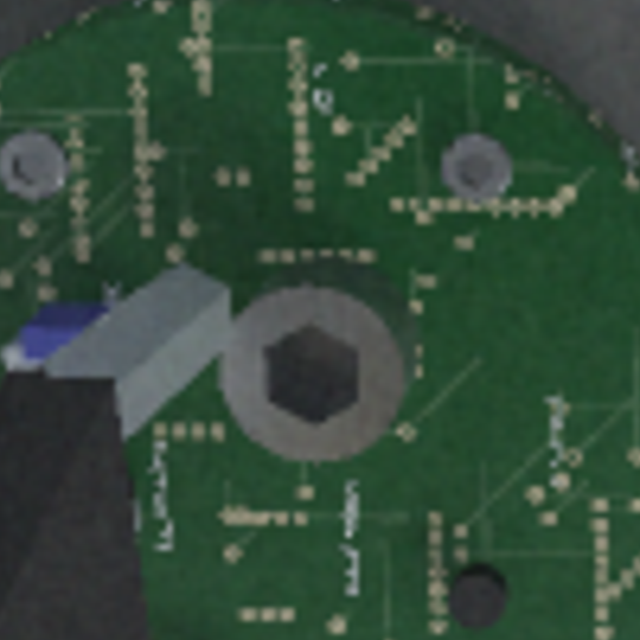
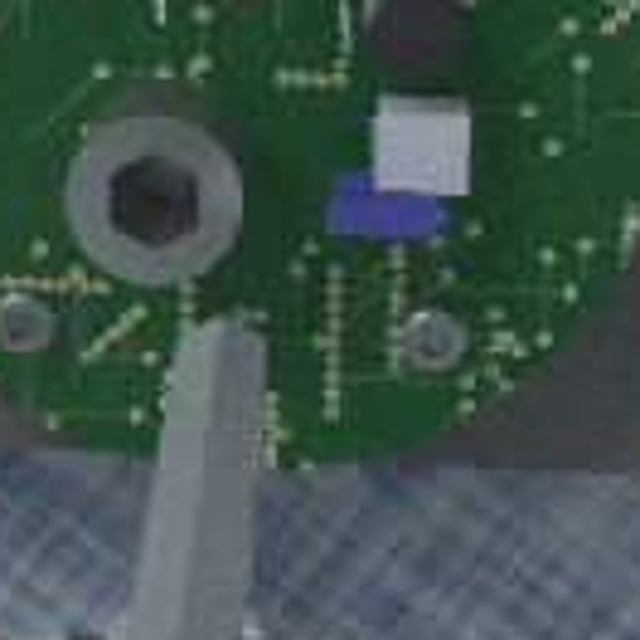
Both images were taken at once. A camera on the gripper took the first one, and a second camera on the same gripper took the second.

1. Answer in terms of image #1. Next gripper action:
Tilt the gripped Allen key's tail end 3° down in the image, pivoting on its tip. Move the gripped Allen key 6.3 mm right and 7.7 mm down in the image. Then guide it straight in.
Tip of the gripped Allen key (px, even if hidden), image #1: x=187, y=313
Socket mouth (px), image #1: x=311, y=374
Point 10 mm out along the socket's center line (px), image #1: x=289, y=410
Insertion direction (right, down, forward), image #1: [-0.03, -0.30, 0.95]
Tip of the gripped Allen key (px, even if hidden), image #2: x=222, y=359
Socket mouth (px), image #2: x=153, y=201
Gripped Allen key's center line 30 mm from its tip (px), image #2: x=194, y=577
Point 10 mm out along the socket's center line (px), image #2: x=137, y=247
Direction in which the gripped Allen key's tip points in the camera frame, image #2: [0.02, -0.25, 0.97]
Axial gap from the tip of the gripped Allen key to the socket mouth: 11.8 mm
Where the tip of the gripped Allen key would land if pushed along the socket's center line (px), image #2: x=236, y=298
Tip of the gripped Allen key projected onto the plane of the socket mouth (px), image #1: x=219, y=275
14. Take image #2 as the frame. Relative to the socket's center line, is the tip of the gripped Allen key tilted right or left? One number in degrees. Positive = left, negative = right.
2
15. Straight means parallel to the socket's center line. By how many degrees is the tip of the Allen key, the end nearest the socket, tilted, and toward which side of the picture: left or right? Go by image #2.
2° to the left
